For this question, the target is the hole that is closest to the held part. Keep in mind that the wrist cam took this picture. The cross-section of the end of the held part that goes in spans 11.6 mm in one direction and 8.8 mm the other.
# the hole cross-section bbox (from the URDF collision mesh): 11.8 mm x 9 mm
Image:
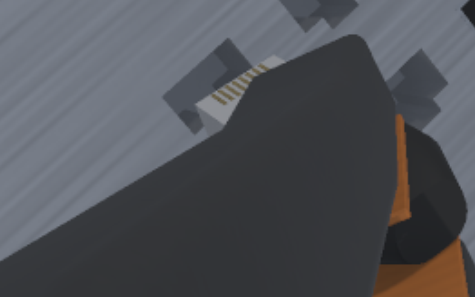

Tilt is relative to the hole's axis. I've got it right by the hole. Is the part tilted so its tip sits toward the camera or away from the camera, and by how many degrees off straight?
Tip toward the camera, 17°
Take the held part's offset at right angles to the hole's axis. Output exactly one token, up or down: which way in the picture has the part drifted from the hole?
down
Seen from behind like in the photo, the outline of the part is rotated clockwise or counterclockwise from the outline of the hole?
clockwise
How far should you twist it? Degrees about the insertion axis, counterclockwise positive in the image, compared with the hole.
+12
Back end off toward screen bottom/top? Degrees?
Toward screen bottom, 11°
